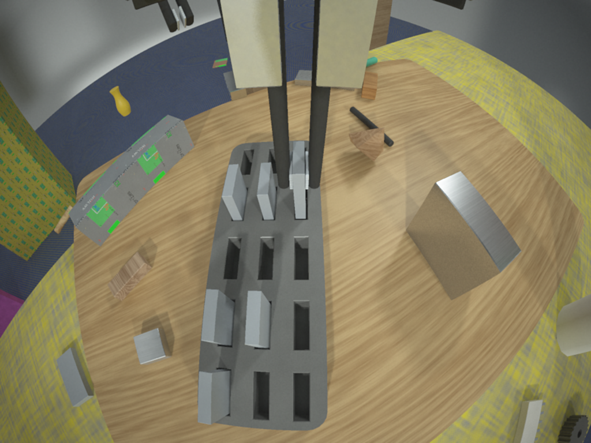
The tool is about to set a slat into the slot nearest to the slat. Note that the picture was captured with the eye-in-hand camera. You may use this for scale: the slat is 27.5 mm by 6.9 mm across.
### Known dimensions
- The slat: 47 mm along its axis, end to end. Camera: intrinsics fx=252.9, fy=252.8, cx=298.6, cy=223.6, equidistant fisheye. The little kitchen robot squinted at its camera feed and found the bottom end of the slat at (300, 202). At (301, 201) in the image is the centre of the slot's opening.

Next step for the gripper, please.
It's lined up and straight, so guide it straight in.
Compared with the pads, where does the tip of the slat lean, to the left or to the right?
Right
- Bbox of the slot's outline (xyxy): [294, 185, 307, 219]
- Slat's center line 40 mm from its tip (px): (298, 164)
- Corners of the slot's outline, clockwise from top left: (294, 186), (307, 185), (307, 219), (294, 219)
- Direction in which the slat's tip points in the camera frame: [0.03, 0.50, 0.87]
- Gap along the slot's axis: 0.2 mm
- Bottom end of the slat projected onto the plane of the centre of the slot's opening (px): (300, 202)
